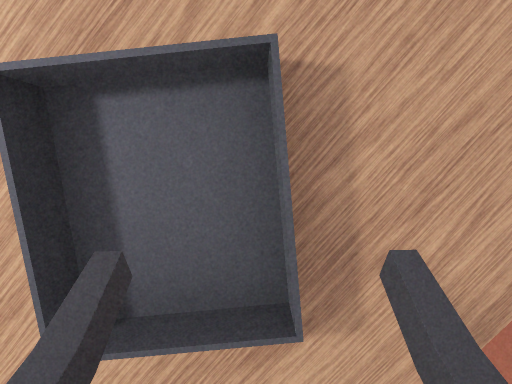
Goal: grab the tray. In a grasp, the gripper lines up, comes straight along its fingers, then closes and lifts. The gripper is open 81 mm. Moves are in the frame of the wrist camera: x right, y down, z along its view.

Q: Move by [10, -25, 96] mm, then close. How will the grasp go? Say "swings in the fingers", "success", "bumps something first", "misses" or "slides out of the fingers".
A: success

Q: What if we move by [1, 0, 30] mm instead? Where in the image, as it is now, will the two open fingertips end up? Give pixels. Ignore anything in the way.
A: [160, 247] and [355, 246]

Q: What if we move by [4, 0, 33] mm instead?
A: [169, 245] and [360, 244]
